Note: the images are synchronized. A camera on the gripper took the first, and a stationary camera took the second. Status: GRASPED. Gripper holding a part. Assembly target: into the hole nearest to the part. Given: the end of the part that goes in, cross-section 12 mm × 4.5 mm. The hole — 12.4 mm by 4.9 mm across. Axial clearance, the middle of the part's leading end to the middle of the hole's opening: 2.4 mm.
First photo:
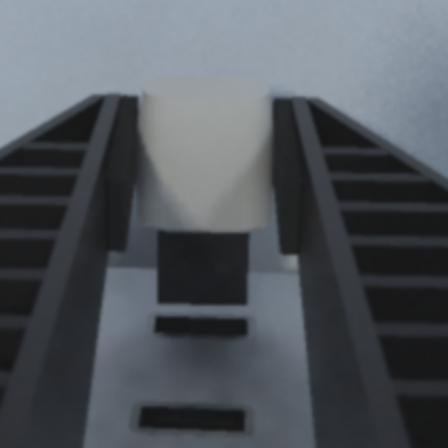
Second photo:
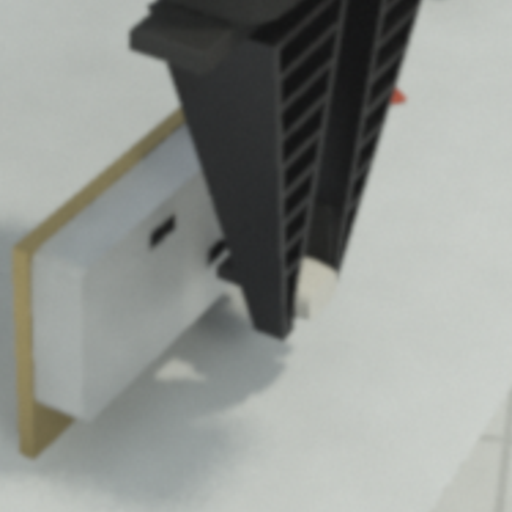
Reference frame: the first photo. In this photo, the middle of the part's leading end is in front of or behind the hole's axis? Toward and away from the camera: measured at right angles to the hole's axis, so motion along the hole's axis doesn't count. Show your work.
The first photo: leading end at [202, 298], hole at [201, 326]
The second photo: leading end at [227, 260], hole at [220, 247]
Let g be the gap along the axis, d the offset away from the first photo's camera, and s the offset to the right in the first photo
s ≈ 0.1 mm
In the first photo it looks 3.7 mm out along the axis: 0.88 g + 0.48 d = 3.7
In the second photo it looks 2.6 mm across the axis (down is positive): 0.76 d + 0.65 s = 2.6
Solving: g = 2.4 mm, d = 3.3 mm
Answer: Behind
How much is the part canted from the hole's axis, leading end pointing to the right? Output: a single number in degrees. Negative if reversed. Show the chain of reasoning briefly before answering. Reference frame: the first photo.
Leading end at [202, 298]
20 mm back along its center line: [204, 158]
If it were straight, that would be at [204, 158]
The difference has a component of 0.0 px to the right
At about 7.83 px/mm, that's 0.0 / 7.83 = 0.0 mm
Its tail end leans asin(0.0 / 20) = 0° that way
Answer: 0
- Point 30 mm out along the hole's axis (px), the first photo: [204, 111]
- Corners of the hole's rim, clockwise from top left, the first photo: [155, 315], [248, 319], [247, 336], [152, 333]
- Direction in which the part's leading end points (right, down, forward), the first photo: [-0.01, 0.92, 0.38]
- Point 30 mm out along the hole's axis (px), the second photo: [317, 283]
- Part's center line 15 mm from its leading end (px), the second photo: [275, 278]
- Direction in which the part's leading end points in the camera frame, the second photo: [-0.87, -0.35, 0.35]
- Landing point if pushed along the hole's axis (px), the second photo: [220, 257]
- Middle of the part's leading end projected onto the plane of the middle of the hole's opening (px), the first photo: [201, 314]
